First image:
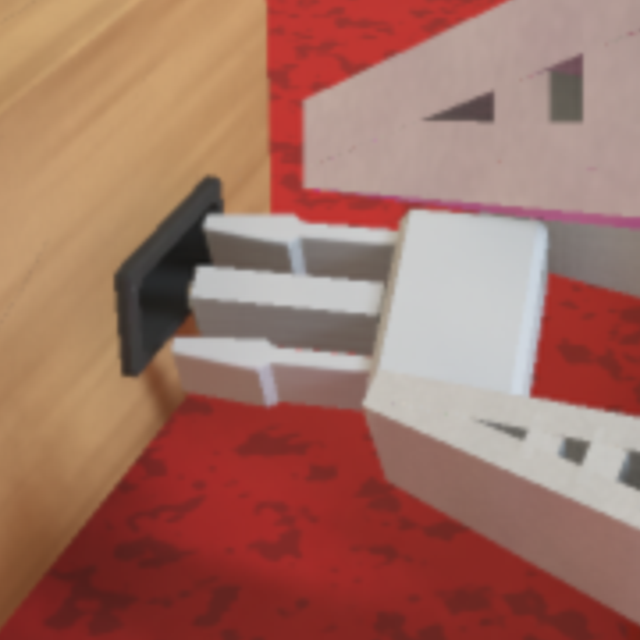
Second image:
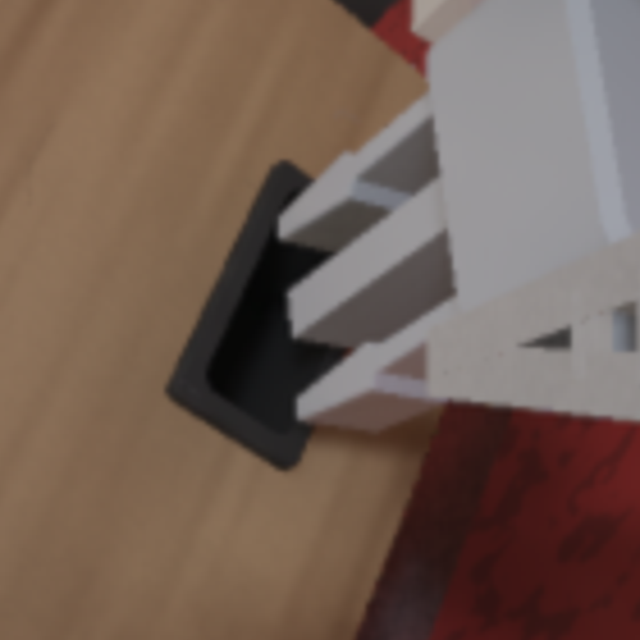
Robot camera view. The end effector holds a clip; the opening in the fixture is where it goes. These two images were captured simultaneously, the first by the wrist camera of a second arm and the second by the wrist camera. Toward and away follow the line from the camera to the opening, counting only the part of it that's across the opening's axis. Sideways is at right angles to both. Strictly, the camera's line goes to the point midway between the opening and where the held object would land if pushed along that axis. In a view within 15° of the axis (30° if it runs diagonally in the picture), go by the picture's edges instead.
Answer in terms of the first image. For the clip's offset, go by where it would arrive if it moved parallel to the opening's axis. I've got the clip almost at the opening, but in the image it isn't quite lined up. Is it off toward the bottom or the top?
bottom
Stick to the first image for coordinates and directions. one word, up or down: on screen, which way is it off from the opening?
down
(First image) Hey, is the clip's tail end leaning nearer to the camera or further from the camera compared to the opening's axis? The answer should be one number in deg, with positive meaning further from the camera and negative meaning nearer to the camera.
7
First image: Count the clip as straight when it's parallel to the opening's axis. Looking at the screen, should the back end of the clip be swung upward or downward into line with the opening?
downward
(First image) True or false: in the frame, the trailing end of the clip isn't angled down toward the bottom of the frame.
True
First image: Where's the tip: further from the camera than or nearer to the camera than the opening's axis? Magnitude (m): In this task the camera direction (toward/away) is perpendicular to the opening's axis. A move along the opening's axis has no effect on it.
further, 0.001 m
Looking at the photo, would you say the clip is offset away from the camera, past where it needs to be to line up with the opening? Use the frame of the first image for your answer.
Yes
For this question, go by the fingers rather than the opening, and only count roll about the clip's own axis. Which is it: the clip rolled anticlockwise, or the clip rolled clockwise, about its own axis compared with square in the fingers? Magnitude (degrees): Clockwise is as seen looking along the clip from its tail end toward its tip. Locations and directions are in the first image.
clockwise, 1°
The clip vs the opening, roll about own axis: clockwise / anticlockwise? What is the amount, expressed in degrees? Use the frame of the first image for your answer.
anticlockwise, 26°
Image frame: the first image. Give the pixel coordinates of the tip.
[195, 302]
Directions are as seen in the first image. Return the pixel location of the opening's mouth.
[181, 275]
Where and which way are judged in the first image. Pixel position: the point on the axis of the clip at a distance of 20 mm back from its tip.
[381, 320]
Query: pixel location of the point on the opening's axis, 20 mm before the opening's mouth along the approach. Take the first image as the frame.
[360, 306]
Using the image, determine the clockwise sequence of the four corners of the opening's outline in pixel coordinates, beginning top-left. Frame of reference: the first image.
[217, 196], [220, 268], [143, 358], [137, 283]
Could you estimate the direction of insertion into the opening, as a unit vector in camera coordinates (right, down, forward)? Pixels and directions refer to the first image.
[-0.92, -0.20, 0.34]
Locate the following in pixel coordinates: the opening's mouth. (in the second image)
[290, 310]
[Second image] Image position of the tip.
[328, 325]
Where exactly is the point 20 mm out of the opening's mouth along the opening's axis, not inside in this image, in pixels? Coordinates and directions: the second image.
[432, 227]
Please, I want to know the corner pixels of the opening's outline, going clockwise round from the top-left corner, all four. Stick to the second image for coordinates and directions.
[293, 182], [374, 243], [288, 441], [199, 383]
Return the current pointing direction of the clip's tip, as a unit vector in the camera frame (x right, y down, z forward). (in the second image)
[-0.58, 0.25, 0.77]
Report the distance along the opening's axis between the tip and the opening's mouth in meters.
0.002 m
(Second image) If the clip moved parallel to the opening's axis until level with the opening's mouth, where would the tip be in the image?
[318, 330]
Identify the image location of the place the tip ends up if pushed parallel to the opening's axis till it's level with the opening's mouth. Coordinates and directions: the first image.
[182, 300]
